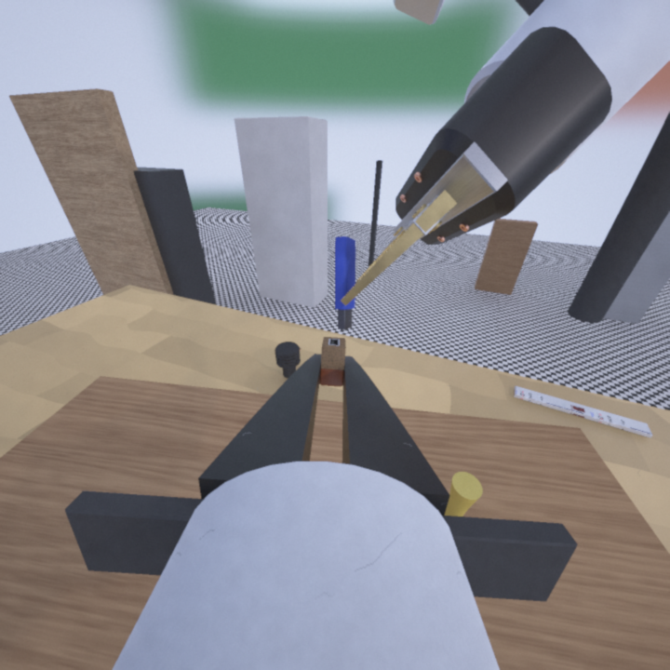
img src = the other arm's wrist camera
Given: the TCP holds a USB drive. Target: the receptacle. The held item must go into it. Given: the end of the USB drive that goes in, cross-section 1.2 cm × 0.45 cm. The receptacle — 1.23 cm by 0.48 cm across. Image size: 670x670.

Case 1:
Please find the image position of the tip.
(345, 328)

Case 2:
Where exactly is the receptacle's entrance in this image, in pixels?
(334, 341)

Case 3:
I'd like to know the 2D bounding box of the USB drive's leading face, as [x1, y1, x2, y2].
[337, 327, 352, 329]

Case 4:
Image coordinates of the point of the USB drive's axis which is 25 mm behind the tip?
(345, 286)

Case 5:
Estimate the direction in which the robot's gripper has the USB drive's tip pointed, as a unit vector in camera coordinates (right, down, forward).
[0.00, 0.99, 0.16]

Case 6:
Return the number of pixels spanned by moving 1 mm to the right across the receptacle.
1.7

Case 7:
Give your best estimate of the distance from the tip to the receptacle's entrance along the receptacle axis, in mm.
6.8

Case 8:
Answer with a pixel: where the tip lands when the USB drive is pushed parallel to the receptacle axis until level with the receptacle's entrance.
(344, 339)

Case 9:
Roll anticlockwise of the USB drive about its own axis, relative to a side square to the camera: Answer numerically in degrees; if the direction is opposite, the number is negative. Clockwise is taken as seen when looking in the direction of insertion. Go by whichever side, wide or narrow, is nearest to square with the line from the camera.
-24

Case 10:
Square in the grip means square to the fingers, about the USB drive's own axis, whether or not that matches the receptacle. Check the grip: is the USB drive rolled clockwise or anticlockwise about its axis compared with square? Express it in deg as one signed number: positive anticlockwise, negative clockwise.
-25

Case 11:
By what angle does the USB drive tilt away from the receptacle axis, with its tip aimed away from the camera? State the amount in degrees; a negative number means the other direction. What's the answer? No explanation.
-5

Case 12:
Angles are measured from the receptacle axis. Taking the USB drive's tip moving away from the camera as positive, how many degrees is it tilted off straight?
-5°

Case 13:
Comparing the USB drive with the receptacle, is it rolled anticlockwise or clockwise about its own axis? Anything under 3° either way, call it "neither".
clockwise

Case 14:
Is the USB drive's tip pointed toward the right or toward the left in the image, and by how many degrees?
Toward the right, 4°
